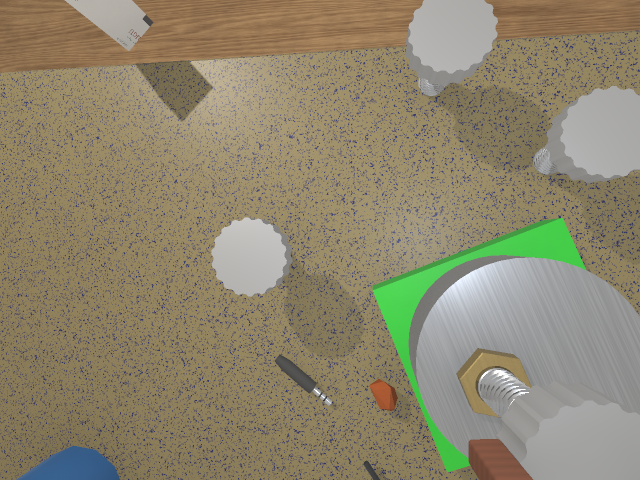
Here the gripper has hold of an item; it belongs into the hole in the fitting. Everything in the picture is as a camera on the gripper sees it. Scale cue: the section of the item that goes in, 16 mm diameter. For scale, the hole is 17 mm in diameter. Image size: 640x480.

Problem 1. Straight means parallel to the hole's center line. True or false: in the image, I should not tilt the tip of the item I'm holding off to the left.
True
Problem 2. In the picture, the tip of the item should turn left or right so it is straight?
right
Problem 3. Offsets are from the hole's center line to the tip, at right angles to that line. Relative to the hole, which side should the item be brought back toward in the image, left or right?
Right
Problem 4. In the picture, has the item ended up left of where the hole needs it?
Yes
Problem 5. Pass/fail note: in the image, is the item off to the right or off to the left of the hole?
Off to the left
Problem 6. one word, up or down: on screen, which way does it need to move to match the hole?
down
